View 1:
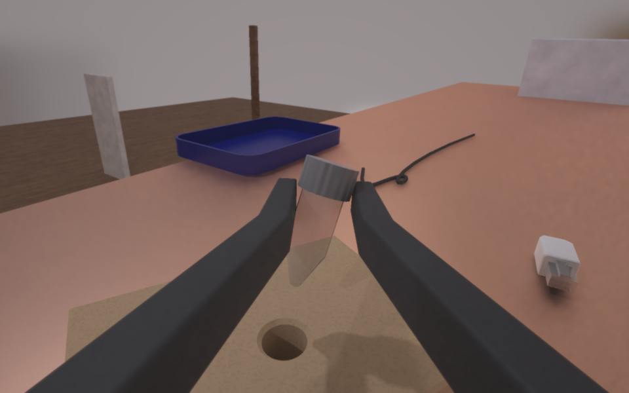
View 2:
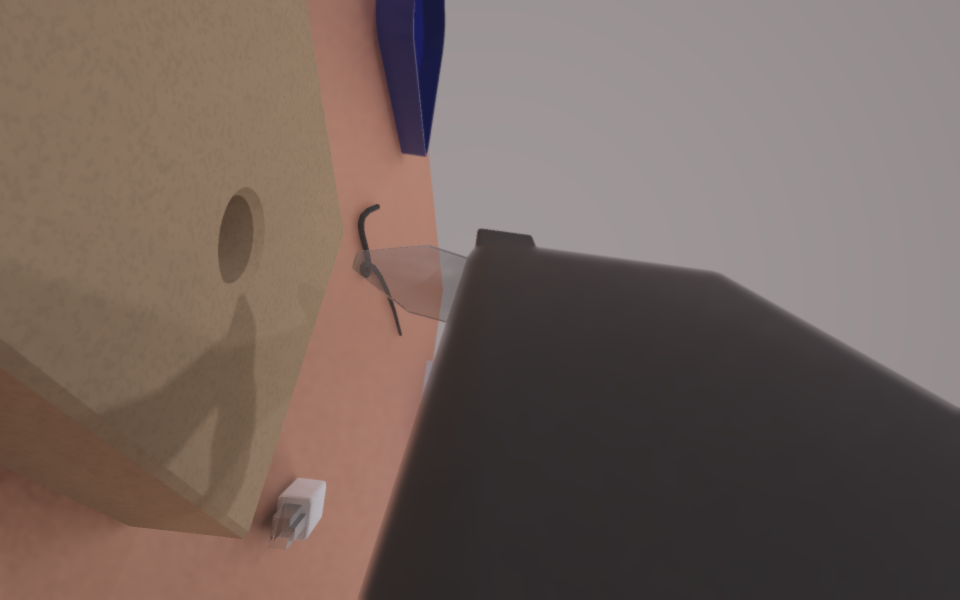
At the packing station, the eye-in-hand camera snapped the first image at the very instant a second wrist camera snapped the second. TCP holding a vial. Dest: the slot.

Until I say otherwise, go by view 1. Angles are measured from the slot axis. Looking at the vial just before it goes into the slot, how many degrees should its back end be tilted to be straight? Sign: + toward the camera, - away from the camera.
+13°

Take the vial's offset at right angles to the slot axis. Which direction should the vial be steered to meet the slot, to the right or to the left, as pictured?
It should be steered to the left.

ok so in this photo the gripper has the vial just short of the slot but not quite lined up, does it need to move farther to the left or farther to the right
farther to the left

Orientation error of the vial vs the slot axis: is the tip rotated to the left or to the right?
Left

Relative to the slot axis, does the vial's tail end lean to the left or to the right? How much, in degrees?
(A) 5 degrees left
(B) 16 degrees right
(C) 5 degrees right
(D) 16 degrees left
B

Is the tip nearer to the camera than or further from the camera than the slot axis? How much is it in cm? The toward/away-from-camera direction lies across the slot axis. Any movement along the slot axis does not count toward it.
0.5 cm further

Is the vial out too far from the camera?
Yes
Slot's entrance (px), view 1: (284, 337)
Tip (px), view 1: (294, 284)
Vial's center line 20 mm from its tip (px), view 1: (313, 226)
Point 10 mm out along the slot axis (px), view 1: (284, 313)
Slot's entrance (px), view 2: (243, 240)
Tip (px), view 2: (354, 259)
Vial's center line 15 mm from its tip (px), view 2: (432, 282)
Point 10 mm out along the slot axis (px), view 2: (303, 248)
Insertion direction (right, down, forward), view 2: [-0.99, -0.13, -0.04]
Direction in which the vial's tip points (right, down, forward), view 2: [-0.90, -0.27, -0.35]
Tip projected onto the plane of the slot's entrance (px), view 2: (256, 246)
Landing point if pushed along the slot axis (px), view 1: (293, 326)
